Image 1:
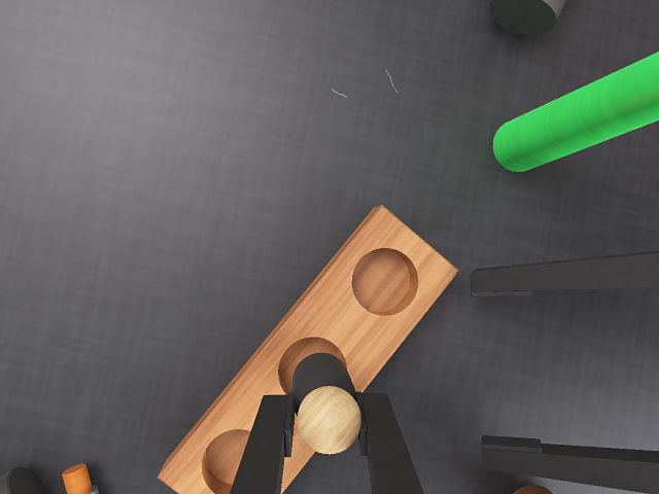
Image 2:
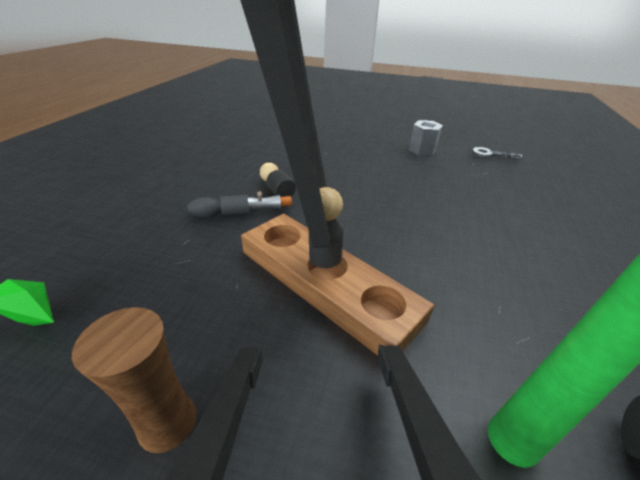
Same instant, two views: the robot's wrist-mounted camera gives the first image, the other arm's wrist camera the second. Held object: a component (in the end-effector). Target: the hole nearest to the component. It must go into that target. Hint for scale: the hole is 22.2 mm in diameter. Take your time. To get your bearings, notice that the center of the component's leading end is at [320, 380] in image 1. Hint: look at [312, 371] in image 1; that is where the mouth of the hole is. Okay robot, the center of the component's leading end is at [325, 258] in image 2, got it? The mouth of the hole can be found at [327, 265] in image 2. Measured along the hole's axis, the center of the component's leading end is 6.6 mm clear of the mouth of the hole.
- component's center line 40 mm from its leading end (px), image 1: [331, 431]
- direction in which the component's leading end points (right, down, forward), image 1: [-0.08, -0.02, 1.00]
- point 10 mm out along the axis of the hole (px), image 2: [328, 251]
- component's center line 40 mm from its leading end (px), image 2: [326, 190]
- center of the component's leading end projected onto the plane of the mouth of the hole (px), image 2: [325, 267]
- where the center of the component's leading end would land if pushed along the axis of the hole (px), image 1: [318, 375]
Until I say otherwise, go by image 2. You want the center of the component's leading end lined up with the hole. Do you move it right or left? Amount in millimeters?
right, 1.3 mm
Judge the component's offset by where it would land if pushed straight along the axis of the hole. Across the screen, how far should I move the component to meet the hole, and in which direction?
1.3 mm to the right
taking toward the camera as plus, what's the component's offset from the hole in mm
+1.9 mm
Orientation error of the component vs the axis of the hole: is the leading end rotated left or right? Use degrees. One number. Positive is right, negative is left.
2.0
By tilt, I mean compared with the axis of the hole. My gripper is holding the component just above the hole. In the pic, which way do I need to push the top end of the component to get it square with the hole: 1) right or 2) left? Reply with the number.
1
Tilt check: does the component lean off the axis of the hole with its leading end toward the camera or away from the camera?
toward
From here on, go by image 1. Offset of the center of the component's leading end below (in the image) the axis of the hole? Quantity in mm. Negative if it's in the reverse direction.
1.2
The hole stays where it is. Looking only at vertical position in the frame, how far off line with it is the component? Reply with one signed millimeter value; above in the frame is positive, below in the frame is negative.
-1.2 mm
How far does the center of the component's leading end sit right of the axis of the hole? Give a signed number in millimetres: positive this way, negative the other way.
1.9
